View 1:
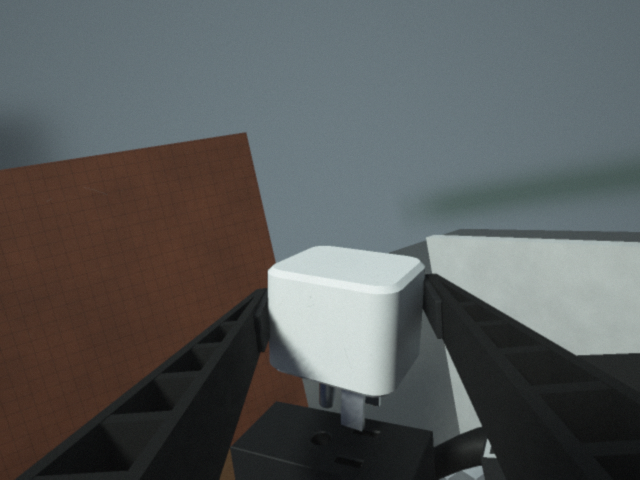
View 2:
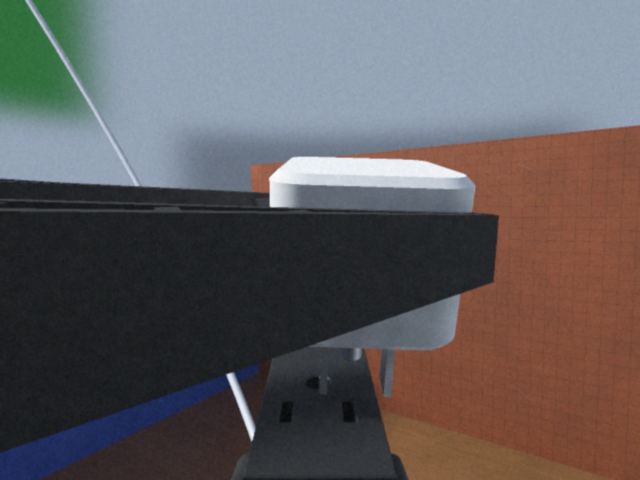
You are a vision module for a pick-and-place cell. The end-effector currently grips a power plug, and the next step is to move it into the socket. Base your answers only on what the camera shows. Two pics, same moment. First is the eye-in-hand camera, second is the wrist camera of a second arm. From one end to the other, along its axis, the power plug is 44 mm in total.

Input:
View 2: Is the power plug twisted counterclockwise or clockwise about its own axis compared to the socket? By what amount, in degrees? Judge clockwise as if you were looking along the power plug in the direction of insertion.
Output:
1 deg clockwise
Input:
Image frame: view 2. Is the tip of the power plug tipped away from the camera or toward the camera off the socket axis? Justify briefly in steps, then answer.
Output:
If it were straight, the power plug would be seen about 61° from end-on
It's seen about 55° from end-on
Its rear end leans 61 - 55 = 6° toward the camera, so its tip points away from the camera
Answer: Away
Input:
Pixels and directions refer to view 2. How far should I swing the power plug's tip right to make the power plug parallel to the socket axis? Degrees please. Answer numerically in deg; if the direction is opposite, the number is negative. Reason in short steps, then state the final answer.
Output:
Tip at [352, 371]
30 mm back along its center line: [360, 239]
If it were straight, that would be at [354, 236]
The difference has a component of 4.8 px right
At about 5.0 px/mm, that's 4.8 / 5.0 = 1.0 mm
Its rear end leans asin(1.0 / 30) = 2° that way, so its tip points left
Answer: 2
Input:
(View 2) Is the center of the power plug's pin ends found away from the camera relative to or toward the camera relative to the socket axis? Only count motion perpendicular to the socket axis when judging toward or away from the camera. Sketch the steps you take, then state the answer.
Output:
View 2: tip at [352, 371], socket at [317, 395]
View 1: tip at [345, 410], socket at [339, 442]
Let g be the gap along the axis, d the offset away from view 2's camera, and s the offset to the right in view 2
s ≈ 7.5 mm
In view 2 it looks 4.8 mm out along the axis: 0.85 g + 0.53 d - 0.03 s = 4.8
In view 1 it looks 2.5 mm across the axis (right is positive): -0.86 d + 0.51 s = 2.5
Solving: g = 5.0 mm, d = 1.5 mm
Answer: Away
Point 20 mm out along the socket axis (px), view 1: [332, 376]
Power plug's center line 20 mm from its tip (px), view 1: [346, 346]
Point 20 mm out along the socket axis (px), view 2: [317, 307]
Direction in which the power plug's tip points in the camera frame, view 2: [-0.03, 0.96, 0.28]
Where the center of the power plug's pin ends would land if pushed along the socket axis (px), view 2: [352, 392]
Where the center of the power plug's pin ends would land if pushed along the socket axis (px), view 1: [346, 425]
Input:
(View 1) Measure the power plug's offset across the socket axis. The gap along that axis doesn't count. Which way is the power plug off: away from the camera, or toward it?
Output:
away
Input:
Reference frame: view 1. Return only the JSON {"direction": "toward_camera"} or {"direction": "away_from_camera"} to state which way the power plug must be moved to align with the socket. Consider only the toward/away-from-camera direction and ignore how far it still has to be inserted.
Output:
{"direction": "toward_camera"}
